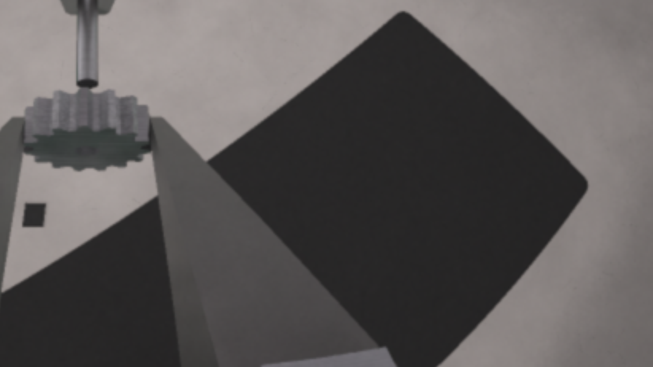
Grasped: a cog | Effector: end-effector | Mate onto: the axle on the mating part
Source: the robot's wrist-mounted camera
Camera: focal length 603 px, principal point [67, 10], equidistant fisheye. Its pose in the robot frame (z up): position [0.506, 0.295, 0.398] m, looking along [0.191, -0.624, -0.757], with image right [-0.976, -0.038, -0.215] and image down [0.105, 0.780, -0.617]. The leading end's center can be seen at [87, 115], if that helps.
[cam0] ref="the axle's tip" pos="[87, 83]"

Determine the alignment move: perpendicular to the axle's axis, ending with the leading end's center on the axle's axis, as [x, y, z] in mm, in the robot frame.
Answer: [0.0, 0.0, 0.1]
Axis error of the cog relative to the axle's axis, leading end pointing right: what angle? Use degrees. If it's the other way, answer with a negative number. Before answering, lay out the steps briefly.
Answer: Leading end at [87, 115]
10 mm back along its center line: [87, 150]
If it were straight, that would be at [87, 150]
The difference has a component of 0.1 px left
At about 3.84 px/mm, that's 0.1 / 3.84 = 0.0 mm
Its tail end leans asin(0.0 / 10) = 0° that way
So: 0
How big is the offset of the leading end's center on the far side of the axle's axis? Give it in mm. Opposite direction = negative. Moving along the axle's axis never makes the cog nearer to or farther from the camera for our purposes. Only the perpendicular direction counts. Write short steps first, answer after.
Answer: Leading end at [87, 115], axle at [87, 83]
Gap along the axis ≈ 9.5 mm
Pushed straight on, it lands at [87, 84]
Its miss has a component of 0.1 px away from the camera
Scale that way ≈ 1.64 px/mm
Offset = 0.1 / 1.64 = 0.1 mm
So: 0.1
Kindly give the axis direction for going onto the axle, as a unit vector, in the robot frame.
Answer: [0.00, -1.00, 0.09]
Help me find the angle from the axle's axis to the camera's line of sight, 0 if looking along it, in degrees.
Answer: 63°
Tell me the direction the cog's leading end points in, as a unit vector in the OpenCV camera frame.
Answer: [0.02, -0.83, 0.56]
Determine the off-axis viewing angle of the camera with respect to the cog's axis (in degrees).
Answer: 66°
